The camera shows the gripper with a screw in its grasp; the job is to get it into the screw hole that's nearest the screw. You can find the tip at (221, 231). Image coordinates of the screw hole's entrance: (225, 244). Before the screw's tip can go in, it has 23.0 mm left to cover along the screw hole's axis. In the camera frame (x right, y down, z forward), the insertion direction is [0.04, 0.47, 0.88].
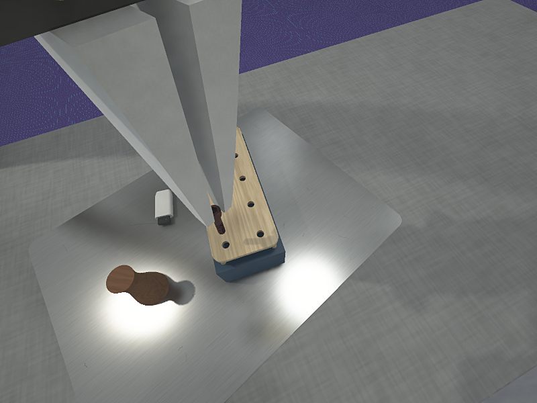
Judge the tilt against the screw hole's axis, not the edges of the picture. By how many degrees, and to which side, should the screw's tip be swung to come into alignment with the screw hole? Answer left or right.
3 degrees, right
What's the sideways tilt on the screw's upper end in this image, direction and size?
Right, 3°
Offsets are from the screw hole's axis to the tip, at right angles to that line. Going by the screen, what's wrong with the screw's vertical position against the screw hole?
It's high
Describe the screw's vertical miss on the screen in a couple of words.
Too far up
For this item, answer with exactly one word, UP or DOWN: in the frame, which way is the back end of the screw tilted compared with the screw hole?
UP
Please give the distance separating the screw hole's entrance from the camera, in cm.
20.6 cm
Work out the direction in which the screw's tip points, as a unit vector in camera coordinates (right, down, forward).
[-0.01, 0.52, 0.85]
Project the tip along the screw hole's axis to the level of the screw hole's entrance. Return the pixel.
(227, 240)
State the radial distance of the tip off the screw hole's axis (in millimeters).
3.8 mm
